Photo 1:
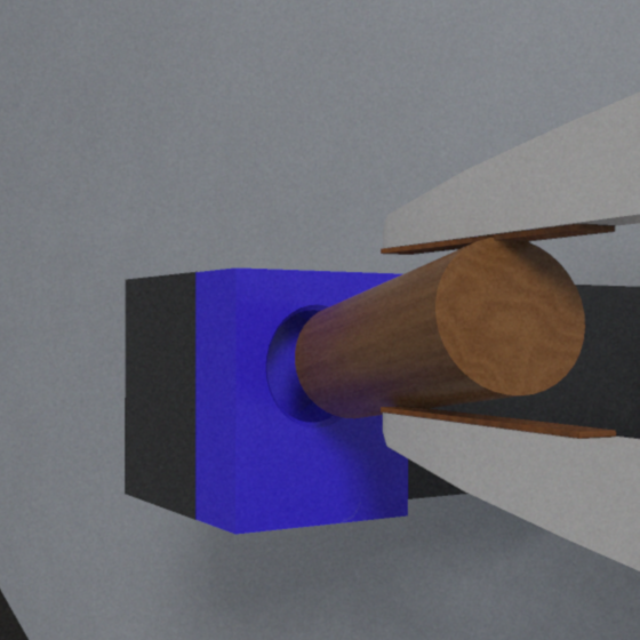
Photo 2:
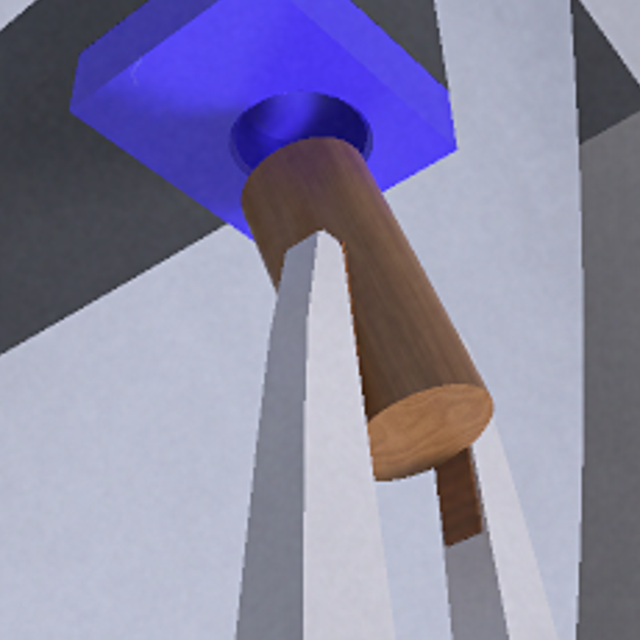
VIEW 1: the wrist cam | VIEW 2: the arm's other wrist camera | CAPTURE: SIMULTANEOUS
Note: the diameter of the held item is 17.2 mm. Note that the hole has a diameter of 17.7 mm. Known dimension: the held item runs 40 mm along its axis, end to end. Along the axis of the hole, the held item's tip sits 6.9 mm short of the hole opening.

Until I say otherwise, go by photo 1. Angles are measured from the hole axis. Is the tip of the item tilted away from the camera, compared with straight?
Yes
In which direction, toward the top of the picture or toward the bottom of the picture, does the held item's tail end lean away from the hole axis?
up
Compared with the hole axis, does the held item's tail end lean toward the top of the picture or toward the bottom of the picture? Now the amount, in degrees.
up, 8°
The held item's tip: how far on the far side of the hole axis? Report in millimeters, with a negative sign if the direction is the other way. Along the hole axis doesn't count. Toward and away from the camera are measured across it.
0.5
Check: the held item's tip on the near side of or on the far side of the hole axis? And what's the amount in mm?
far side, 0.5 mm
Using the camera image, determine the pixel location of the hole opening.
(316, 366)
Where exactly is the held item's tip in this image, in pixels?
(349, 361)
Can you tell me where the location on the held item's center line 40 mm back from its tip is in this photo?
(510, 315)
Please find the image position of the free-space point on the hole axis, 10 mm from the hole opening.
(360, 368)
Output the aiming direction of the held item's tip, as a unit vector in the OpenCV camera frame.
[-0.14, 0.16, 0.98]
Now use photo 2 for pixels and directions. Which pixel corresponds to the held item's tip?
(304, 188)
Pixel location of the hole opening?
(301, 143)
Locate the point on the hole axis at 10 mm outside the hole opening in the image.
(302, 200)
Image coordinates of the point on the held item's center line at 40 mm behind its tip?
(421, 434)
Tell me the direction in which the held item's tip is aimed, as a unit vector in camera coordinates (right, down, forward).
[-0.25, -0.63, 0.73]
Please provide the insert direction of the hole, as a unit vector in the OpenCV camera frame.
[0.05, -0.71, 0.70]
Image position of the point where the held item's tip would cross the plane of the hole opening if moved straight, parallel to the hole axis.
(303, 149)
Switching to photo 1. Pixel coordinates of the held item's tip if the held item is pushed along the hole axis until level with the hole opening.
(319, 359)
